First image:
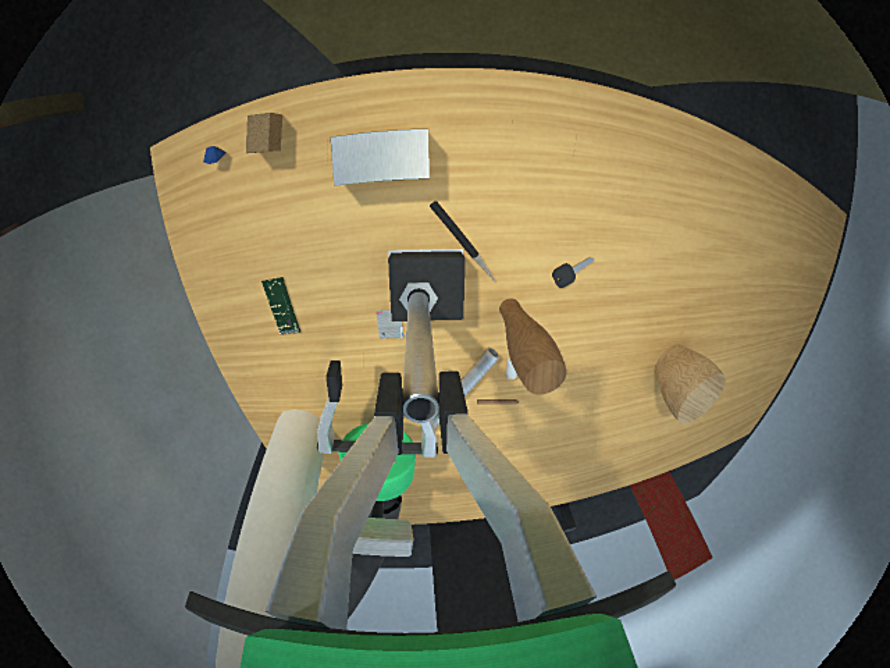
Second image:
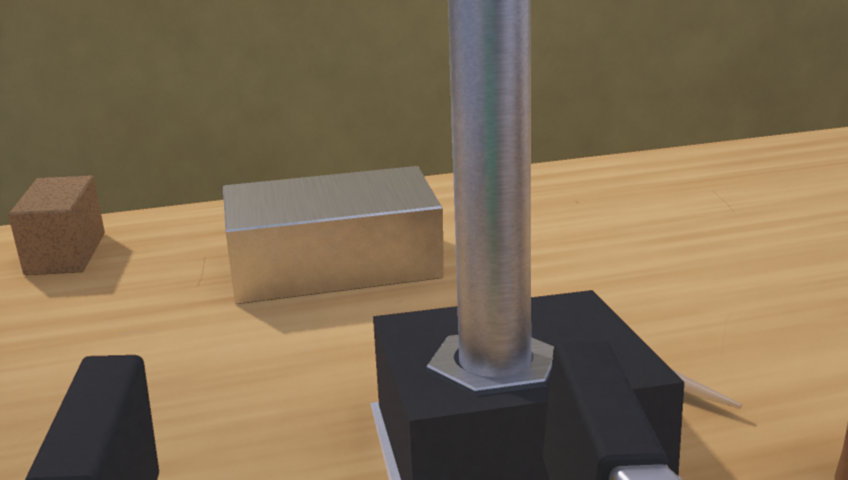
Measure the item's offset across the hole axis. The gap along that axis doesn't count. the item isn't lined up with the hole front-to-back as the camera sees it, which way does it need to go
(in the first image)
forward, toward the camera

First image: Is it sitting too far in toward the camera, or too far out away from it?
Too far out away from it

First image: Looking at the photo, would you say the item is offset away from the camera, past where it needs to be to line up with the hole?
Yes
